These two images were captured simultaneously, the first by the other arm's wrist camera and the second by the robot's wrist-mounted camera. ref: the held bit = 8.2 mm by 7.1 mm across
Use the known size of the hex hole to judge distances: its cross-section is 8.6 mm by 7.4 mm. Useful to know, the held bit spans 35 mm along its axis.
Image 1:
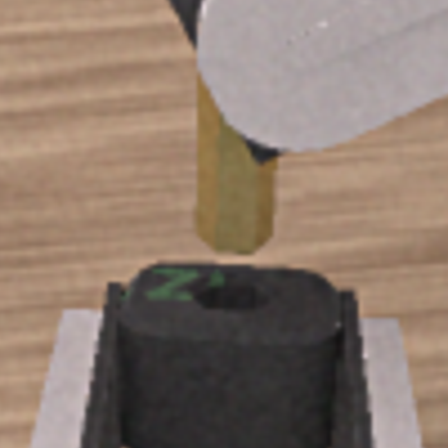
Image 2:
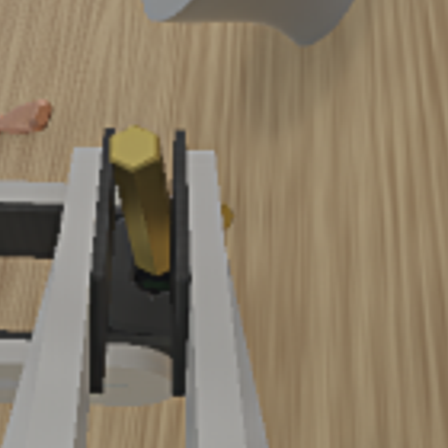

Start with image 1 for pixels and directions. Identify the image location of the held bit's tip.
x=234, y=239

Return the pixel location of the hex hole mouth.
x=233, y=292

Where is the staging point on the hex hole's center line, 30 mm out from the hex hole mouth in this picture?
x=242, y=15

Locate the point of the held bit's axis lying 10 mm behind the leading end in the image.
x=237, y=154

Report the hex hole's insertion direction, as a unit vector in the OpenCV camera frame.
[-0.04, 0.89, 0.46]

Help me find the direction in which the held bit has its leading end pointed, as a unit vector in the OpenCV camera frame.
[-0.05, 0.82, 0.56]

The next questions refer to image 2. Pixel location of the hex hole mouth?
x=156, y=271

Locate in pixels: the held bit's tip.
x=157, y=255

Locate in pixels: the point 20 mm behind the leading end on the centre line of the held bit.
x=145, y=197

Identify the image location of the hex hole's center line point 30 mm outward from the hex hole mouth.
x=161, y=185

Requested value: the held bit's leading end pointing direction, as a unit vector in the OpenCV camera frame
[0.10, 0.51, 0.85]

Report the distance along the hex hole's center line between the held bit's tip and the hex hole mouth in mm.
6 mm

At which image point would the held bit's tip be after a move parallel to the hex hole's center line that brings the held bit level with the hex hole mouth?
x=157, y=271

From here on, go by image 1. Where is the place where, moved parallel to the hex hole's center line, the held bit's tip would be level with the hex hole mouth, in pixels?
x=232, y=291

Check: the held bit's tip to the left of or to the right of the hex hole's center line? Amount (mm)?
0 mm

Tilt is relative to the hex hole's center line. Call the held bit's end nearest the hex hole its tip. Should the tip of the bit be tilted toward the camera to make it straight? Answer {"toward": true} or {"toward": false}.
{"toward": true}

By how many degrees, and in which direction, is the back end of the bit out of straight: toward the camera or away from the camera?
7.1°, toward the camera

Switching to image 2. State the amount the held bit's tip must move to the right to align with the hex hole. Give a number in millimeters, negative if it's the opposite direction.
0
